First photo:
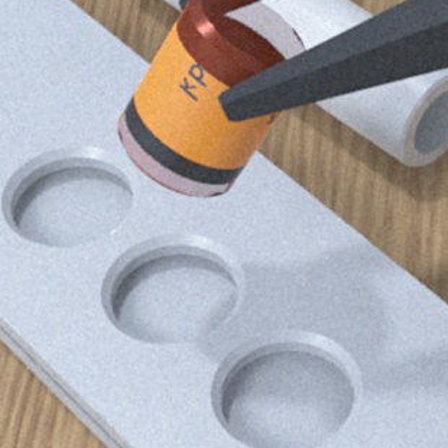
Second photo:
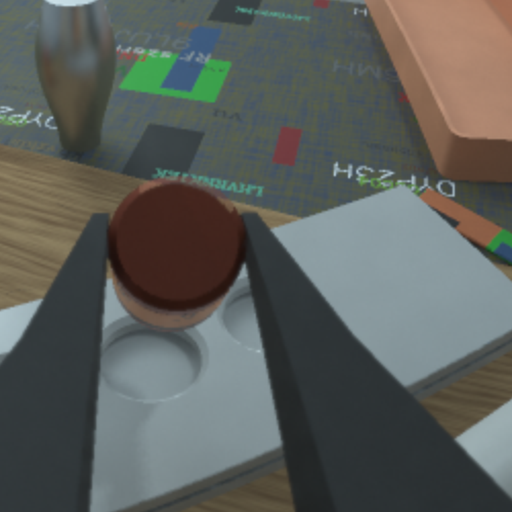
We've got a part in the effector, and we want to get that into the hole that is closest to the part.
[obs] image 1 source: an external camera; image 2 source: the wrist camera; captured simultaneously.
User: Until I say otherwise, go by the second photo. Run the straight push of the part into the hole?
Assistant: No. Swing the part's top 34.4° to the far side, pivoting on its leading end. Shift the part 4.9 mm left and 5.4 mm to the far side. Then push it straight in.
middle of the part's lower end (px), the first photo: (172, 157)
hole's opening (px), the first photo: (173, 287)
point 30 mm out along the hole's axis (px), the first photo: (158, 202)
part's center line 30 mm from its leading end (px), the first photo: (236, 55)
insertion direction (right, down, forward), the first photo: [0.00, 0.62, 0.78]
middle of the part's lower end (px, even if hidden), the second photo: (169, 276)
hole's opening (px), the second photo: (150, 354)
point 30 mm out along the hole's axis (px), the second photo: (150, 282)
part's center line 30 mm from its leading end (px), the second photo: (175, 248)
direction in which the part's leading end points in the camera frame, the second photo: [-0.01, 0.37, 0.93]
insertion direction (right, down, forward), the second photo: [0.00, 0.83, 0.56]
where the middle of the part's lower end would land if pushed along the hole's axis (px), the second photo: (166, 369)
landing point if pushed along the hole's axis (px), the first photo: (190, 267)
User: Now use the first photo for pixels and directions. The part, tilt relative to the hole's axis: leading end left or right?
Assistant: left
